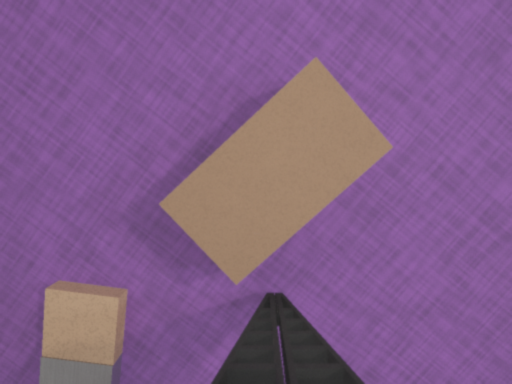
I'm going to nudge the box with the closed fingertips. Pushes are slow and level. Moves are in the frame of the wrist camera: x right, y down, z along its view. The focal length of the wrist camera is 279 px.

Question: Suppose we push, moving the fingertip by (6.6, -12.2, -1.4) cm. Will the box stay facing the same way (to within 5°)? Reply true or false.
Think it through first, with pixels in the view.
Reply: The push goes from (274, 298) to (389, 99).
In the view, it goes mostly up.
The center of mass is at (272, 174).
The push's line passes right of the center of mass.
Pushing up, right of the center of mass, turns it counterclockwise.
Answer: false
